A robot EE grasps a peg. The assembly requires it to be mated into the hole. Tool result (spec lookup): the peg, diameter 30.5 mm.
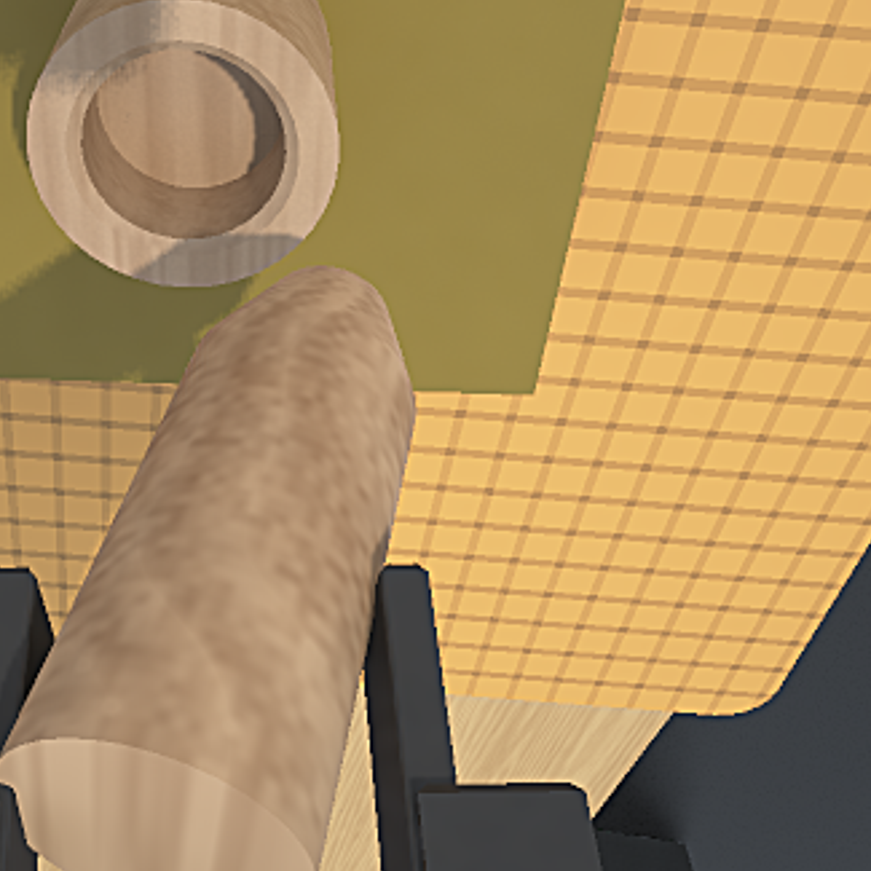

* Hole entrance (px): [182, 155]
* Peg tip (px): [328, 317]
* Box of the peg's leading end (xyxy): [268, 266, 389, 365]
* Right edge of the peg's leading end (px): [389, 329]
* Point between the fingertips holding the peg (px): [208, 598]
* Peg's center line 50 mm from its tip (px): [236, 585]
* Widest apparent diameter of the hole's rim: 208 px
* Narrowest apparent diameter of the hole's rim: 188 px
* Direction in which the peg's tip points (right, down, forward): [0.27, -0.62, 0.74]
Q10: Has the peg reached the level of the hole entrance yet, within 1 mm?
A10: No
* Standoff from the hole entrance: 21.5 mm
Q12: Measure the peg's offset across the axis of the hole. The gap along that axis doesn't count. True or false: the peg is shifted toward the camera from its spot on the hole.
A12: False
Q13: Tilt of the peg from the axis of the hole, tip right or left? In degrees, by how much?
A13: Right, 13 degrees
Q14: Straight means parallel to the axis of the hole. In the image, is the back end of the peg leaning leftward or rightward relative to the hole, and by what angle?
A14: Leftward, 13°
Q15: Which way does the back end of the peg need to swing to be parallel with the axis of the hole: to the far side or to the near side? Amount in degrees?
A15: Near side, 3 degrees
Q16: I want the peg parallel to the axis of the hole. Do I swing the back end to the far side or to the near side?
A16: Near side
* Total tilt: 14 degrees
